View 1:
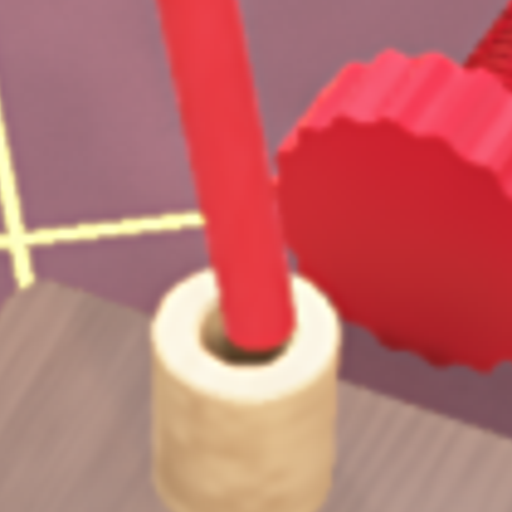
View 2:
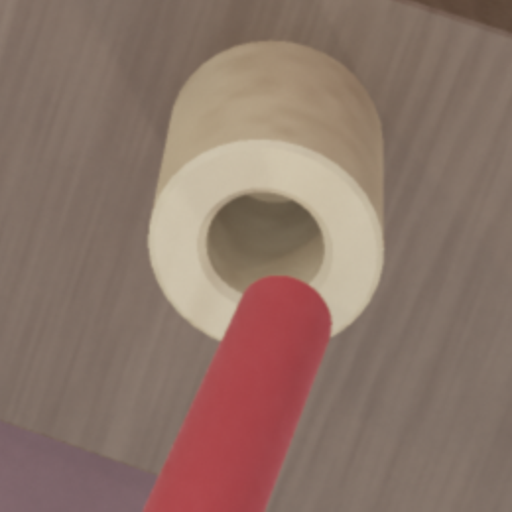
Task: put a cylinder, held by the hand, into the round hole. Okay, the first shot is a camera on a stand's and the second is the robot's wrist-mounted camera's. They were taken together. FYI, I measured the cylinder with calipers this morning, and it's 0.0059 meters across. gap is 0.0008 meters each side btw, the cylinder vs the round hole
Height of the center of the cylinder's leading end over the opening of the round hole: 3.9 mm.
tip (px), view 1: (261, 321)
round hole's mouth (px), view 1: (246, 329)
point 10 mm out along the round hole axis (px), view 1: (248, 242)
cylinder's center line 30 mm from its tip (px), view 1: (205, 43)
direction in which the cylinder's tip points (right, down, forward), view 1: [0.16, 0.74, 0.65]
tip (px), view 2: (284, 318)
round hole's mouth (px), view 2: (264, 249)
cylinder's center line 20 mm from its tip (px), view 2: (213, 489)
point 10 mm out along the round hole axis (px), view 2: (257, 325)
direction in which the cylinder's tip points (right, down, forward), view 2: [0.34, -0.26, 0.90]
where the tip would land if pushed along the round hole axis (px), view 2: (286, 289)
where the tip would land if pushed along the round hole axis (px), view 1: (260, 355)

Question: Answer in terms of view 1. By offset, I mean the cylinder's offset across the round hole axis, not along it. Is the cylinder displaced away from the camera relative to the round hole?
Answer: No

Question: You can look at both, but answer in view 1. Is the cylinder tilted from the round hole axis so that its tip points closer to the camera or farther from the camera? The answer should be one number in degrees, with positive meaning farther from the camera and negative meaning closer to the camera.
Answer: -1

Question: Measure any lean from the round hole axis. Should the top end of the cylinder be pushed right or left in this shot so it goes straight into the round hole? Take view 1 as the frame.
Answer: Right.

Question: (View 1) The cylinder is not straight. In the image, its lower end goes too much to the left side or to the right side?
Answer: right

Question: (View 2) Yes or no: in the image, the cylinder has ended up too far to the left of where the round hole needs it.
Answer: No
